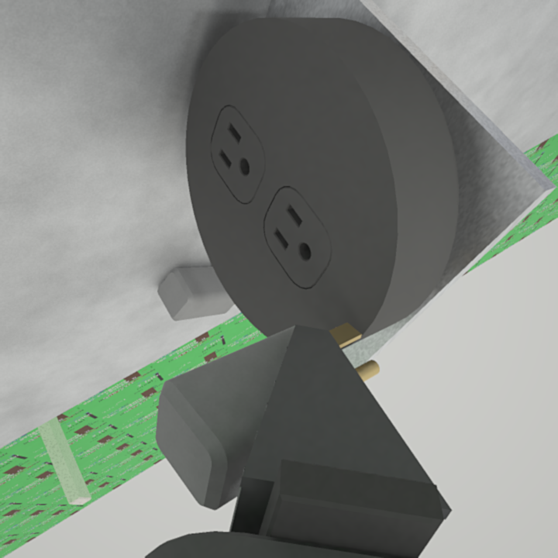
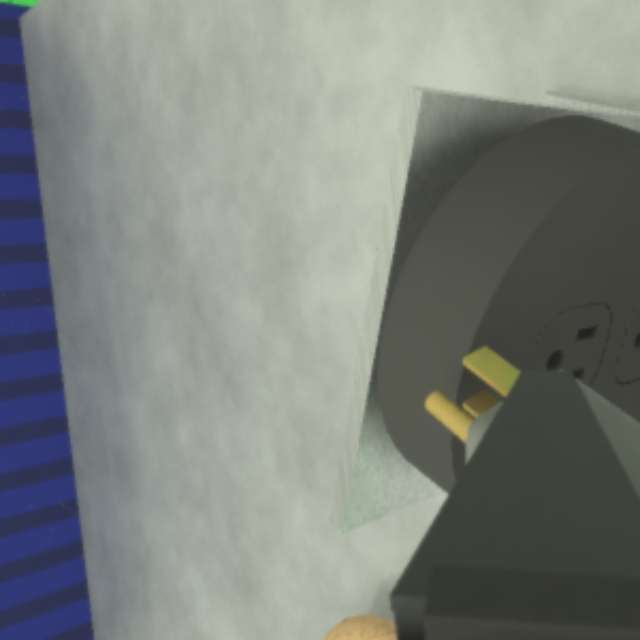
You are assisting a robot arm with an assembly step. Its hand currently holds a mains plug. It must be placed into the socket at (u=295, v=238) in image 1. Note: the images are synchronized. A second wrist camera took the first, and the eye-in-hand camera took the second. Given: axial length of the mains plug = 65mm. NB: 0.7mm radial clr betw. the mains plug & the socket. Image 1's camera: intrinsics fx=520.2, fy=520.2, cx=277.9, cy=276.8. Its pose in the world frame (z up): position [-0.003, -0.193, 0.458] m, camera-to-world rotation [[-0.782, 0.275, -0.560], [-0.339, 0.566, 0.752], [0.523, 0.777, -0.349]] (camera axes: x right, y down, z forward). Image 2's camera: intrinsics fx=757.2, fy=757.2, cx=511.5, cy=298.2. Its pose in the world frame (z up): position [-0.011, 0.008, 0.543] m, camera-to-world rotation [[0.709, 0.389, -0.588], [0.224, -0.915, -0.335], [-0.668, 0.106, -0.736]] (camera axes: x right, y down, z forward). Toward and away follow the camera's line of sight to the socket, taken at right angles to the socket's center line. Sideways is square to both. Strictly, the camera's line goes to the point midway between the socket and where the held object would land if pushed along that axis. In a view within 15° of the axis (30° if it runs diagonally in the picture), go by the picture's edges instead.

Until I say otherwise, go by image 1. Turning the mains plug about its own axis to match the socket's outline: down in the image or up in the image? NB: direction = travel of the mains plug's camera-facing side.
Down
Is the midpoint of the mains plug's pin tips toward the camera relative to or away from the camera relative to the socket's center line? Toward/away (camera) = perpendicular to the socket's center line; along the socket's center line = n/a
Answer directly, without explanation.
Toward
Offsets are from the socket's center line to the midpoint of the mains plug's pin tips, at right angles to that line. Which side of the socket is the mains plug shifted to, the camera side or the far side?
The camera side, 13 mm.
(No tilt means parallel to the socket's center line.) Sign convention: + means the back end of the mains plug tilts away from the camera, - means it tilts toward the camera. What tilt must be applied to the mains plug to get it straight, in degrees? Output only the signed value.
+4
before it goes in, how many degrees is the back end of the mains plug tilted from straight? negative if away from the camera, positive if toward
+4°
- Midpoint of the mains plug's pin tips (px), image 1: x=360, y=354
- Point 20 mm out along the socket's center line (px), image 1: x=247, y=253
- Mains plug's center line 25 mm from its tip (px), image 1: x=303, y=384
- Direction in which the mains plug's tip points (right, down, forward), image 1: [0.75, -0.25, 0.62]
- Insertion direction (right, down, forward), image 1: [0.78, -0.27, 0.56]
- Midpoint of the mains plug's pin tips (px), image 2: x=454, y=386
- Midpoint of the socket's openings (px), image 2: x=569, y=358
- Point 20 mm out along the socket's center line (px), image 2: x=630, y=393
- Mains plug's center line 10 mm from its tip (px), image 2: x=485, y=411
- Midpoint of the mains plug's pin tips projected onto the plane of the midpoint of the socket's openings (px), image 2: x=445, y=380
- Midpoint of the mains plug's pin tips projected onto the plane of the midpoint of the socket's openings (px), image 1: x=367, y=351
